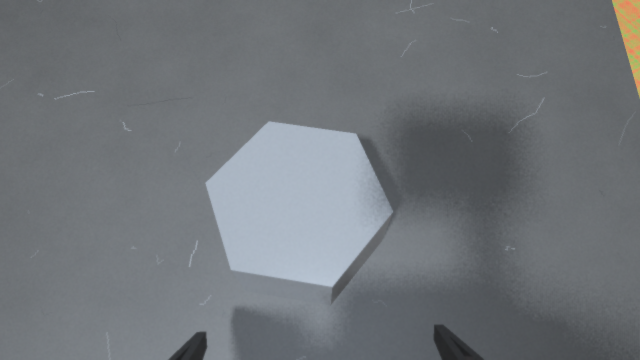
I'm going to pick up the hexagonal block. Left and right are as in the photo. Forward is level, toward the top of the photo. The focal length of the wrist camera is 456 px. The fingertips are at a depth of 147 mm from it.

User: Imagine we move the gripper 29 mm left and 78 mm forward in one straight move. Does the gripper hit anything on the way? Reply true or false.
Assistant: true

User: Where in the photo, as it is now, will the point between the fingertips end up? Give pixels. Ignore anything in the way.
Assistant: (246, 129)

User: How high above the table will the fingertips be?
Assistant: 23 mm

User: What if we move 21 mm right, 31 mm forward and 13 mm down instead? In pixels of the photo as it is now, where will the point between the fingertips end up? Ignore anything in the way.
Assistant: (376, 253)

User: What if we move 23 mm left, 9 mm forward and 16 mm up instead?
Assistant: (243, 297)

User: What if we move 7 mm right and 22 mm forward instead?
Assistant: (339, 267)
